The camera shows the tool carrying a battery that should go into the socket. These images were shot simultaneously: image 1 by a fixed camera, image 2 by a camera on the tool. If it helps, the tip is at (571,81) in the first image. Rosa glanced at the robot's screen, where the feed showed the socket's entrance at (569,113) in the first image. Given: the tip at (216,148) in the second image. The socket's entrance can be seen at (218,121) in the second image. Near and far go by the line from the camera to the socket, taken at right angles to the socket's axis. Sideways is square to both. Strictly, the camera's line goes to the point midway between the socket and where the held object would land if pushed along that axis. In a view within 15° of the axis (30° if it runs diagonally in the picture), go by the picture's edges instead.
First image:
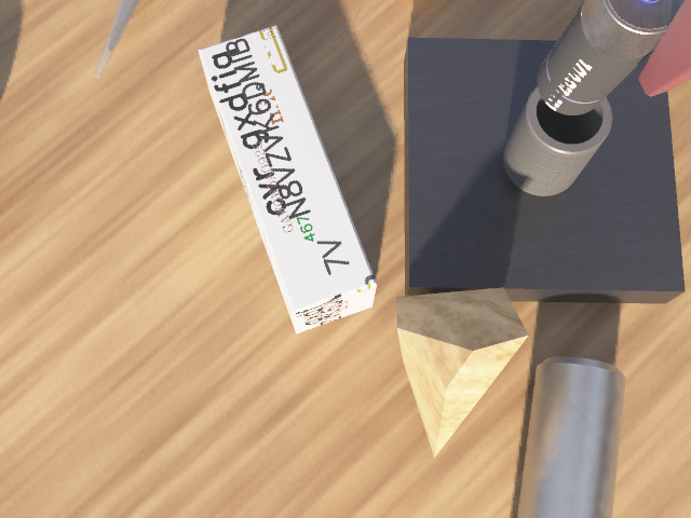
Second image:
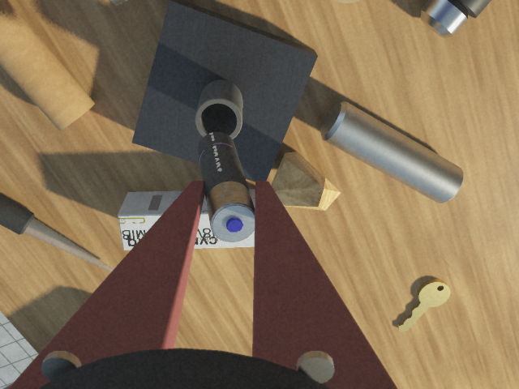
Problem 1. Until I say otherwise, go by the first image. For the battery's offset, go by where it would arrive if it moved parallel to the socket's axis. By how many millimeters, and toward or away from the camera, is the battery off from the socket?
3.4 mm toward the camera.

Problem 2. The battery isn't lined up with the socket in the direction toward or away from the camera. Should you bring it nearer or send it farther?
Farther

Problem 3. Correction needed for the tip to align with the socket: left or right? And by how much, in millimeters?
right, 3.0 mm

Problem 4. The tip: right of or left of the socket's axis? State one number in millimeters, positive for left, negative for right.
3.0

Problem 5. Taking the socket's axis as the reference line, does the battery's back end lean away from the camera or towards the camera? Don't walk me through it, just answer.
towards

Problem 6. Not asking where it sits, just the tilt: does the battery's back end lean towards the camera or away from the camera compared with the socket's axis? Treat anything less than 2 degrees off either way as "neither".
towards
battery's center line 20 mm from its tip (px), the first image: (597,50)
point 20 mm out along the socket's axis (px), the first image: (594,72)
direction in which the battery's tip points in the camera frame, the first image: [0.01, 0.10, 1.00]
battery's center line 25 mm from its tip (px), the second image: (224,181)
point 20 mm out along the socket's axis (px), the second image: (216,139)
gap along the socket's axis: 18.3 mm
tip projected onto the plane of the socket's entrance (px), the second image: (218,131)
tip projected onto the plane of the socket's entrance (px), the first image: (550,118)

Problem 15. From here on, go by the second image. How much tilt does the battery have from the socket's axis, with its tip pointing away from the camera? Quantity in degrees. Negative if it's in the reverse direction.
-3.1

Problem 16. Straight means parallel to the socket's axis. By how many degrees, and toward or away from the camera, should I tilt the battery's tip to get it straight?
3.1 degrees, away from the camera.
